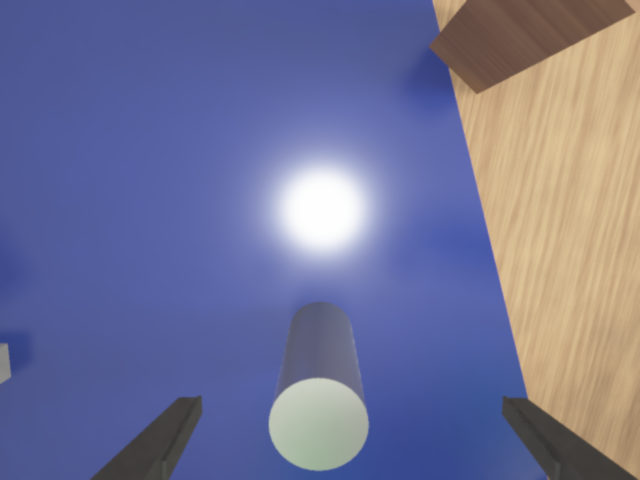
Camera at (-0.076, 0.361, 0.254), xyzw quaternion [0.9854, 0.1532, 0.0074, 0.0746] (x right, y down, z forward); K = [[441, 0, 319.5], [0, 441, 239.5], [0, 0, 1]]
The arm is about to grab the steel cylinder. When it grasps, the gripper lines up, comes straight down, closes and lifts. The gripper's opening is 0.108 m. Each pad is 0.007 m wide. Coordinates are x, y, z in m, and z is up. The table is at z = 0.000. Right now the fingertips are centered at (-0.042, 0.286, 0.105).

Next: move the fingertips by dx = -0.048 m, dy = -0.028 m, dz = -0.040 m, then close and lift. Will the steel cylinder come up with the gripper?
No.

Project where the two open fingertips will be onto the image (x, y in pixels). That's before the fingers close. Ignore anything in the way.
(108, 382) and (345, 382)

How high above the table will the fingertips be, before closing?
0.065 m

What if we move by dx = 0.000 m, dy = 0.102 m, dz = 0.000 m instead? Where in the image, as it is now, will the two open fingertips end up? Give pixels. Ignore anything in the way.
(284, 128) and (615, 127)
